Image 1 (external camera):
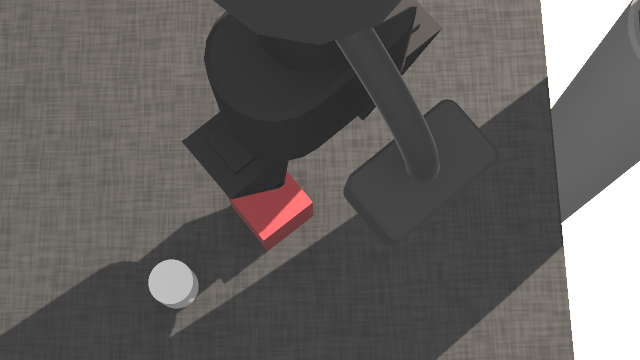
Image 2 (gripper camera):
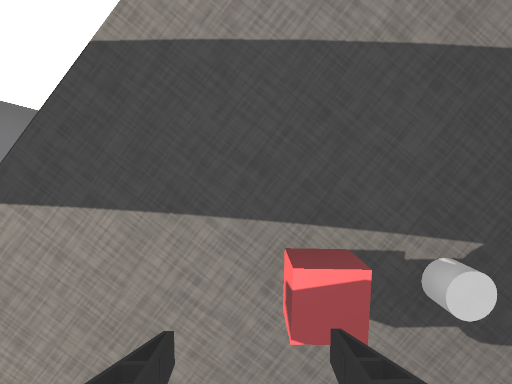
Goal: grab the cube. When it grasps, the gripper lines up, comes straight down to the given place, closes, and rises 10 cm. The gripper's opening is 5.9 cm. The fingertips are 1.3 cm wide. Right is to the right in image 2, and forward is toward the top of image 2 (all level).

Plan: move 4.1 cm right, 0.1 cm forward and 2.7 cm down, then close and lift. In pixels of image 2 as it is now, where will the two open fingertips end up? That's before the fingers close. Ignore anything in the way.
[276, 310] and [402, 308]

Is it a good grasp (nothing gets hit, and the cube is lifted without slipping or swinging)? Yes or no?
No
